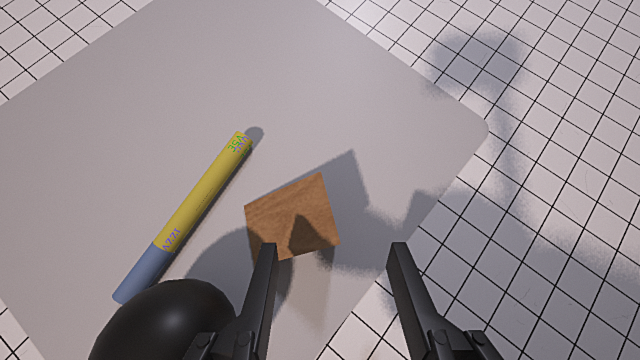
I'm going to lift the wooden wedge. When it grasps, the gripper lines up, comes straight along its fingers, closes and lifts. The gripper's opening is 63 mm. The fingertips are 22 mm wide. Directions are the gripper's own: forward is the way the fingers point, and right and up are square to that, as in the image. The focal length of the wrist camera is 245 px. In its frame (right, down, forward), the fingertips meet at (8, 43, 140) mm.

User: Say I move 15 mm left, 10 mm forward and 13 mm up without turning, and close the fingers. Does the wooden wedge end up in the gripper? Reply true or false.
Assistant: false
